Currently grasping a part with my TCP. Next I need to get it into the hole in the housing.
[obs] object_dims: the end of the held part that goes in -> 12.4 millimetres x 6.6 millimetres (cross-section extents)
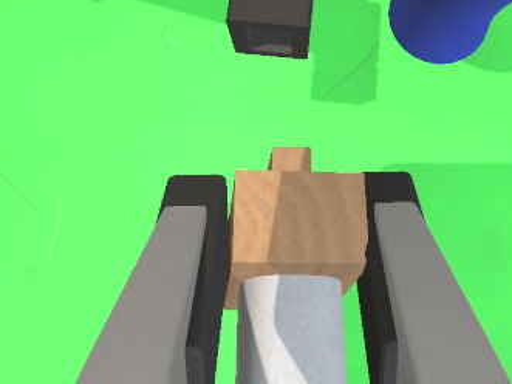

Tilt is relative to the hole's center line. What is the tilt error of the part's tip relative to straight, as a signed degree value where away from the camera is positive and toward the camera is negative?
+14°

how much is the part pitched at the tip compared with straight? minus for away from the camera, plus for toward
-14°

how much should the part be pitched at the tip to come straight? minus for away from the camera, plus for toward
+14°

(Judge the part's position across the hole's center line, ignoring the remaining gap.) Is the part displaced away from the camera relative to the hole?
No

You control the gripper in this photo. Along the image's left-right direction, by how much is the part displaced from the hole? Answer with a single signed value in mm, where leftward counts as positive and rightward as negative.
-5.7 mm

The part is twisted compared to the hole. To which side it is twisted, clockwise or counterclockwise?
Clockwise

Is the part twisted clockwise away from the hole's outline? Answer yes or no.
Yes

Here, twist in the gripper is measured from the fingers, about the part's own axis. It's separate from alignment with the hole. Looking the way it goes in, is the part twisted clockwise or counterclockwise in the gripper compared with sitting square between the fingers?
It's twisted clockwise in the gripper.

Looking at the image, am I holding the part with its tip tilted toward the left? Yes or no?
Yes

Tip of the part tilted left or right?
Left

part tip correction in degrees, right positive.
6
